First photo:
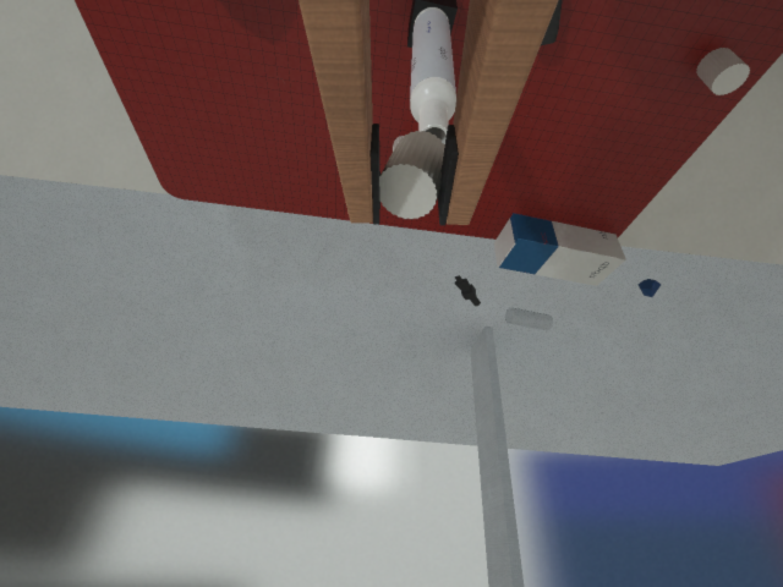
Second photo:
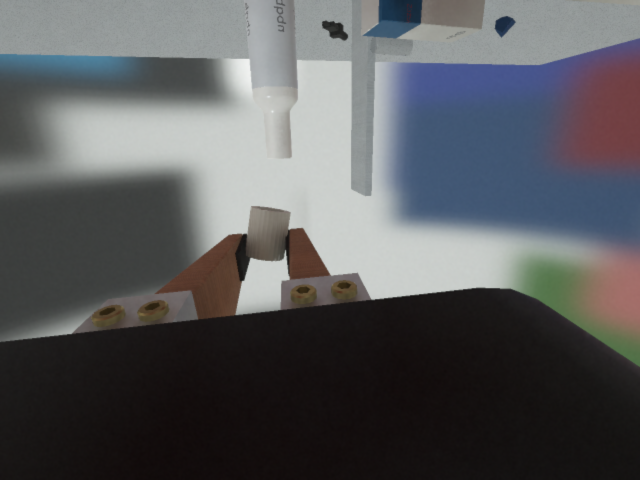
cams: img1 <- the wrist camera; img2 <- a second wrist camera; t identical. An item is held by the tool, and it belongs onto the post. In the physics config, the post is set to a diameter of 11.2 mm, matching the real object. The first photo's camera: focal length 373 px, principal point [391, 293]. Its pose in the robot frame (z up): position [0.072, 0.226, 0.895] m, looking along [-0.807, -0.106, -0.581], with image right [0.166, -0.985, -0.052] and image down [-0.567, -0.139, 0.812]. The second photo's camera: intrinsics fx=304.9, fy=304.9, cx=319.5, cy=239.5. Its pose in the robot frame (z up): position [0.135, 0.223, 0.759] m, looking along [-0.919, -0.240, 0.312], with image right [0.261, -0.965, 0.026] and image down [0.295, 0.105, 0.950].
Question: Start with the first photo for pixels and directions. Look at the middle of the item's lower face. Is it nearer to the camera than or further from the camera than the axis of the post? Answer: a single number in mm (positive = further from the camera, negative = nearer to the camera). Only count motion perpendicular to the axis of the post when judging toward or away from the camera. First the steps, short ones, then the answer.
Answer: The first photo: leading end at [421, 158], post at [434, 138]
The second photo: leading end at [271, 209], post at [279, 158]
Let g be the gap along the axis, d the offset away from the first photo's camera, and s the offset to the right in the first photo
s ≈ -4.5 mm
In the first photo it looks 5.5 mm out along the axis: 0.53 g + 0.85 d + 0.02 s = 5.5
In the second photo it looks 21.9 mm out along the axis: 1.0 g - 0.05 d + 0.01 s = 21.9
Solving: g = 21.6 mm, d = -6.9 mm
Final answer: -6.9

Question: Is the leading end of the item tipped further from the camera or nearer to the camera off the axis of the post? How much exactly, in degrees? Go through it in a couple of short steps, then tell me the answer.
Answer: Leading end at [421, 158]
20 mm back along its center line: [407, 190]
If it were straight, that would be at [420, 198]
The difference has a component of 7.7 px nearer to the camera
At about 2.72 px/mm, that's 7.7 / 2.72 = 2.8 mm
Its tail end leans asin(2.8 / 20) = 8° that way, so its leading end points further from the camera
Final answer: Further, 8°

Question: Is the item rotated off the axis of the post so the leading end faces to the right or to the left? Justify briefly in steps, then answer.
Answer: Leading end at [421, 158]
20 mm back along its center line: [407, 190]
If it were straight, that would be at [420, 198]
The difference has a component of 13.0 px to the left
At about 3.42 px/mm, that's 13.0 / 3.42 = 3.8 mm
Its tail end leans asin(3.8 / 20) = 11° that way, so its leading end points to the right
Final answer: Right
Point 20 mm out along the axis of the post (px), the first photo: [434, 172]
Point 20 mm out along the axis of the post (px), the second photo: [282, 202]
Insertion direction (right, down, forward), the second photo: [-0.03, -0.95, -0.31]
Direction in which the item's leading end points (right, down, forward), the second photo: [0.16, -0.97, -0.17]
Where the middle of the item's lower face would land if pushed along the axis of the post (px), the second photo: [267, 159]
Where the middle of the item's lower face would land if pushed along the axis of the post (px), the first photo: [421, 122]
